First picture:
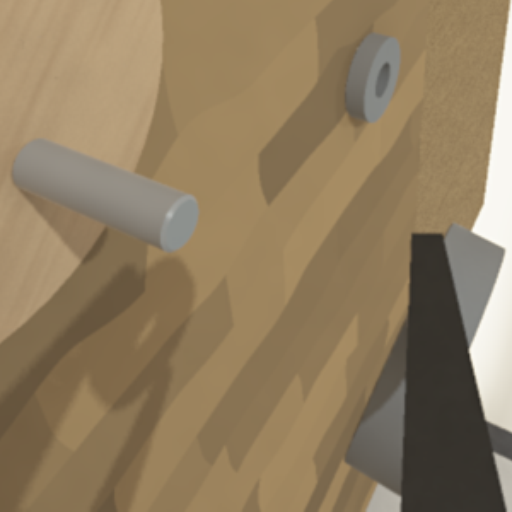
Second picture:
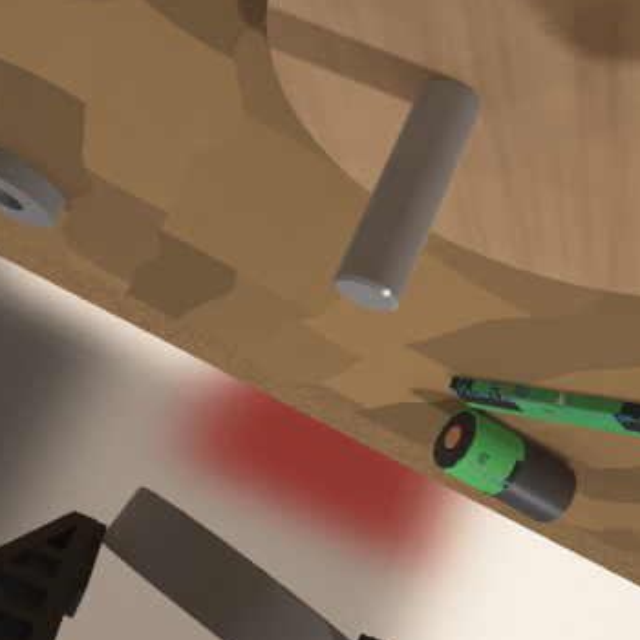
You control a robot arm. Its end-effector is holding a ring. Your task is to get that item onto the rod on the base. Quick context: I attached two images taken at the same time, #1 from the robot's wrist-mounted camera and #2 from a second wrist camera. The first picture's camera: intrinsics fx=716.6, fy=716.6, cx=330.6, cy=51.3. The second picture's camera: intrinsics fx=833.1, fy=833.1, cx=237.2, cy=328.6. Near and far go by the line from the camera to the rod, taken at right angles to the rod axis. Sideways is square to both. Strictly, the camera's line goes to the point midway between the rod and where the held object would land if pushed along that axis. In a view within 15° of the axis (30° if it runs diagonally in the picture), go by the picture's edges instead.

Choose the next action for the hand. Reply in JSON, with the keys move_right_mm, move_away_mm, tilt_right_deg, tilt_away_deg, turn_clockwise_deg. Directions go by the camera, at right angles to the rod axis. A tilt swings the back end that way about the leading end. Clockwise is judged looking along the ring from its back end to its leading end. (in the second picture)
{"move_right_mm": -1.1, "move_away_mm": 3.7, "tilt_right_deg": 12, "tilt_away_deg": 3, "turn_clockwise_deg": 0}
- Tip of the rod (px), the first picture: [182, 224]
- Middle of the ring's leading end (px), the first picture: [400, 335]
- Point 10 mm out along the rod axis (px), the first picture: [224, 242]
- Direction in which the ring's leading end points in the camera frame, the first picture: [-0.88, -0.39, 0.27]
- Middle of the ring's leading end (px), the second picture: [250, 570]
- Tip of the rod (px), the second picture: [363, 296]
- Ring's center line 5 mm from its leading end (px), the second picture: [230, 599]
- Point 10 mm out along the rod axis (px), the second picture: [340, 348]
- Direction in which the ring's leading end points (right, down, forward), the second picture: [0.59, -0.76, 0.26]
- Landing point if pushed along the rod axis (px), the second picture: [373, 291]
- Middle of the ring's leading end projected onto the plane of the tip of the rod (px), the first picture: [170, 238]

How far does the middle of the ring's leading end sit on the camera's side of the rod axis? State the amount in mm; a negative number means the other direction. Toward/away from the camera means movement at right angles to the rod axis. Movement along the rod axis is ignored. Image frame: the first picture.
2

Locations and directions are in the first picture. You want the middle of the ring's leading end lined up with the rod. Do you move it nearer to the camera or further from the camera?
Further
